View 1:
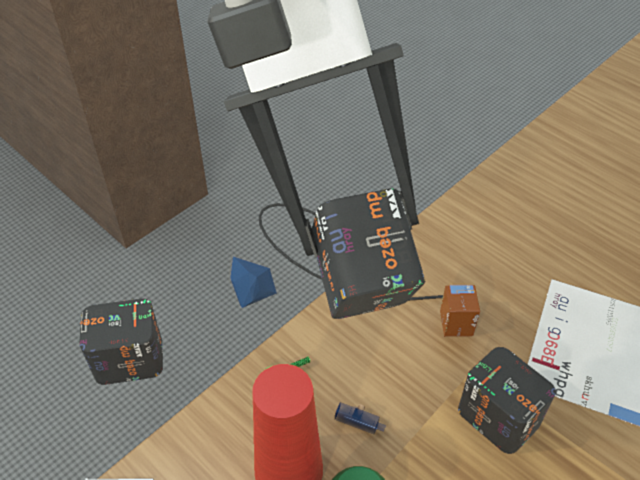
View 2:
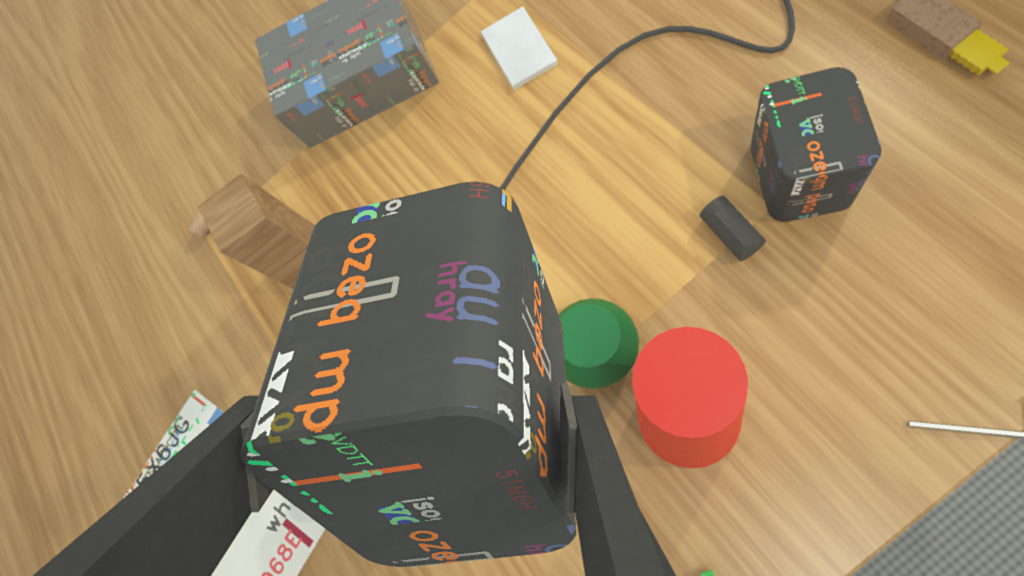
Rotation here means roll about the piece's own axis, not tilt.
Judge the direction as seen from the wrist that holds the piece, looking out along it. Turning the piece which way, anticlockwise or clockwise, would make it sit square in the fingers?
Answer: clockwise
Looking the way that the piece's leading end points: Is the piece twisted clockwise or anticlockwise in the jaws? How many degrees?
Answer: anticlockwise, 16°
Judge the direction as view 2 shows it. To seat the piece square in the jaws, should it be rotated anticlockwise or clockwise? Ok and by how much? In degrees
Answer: clockwise, 16°
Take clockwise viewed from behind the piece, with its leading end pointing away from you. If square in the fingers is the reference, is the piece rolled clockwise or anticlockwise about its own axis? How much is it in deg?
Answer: anticlockwise, 16°
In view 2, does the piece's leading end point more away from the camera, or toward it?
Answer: away
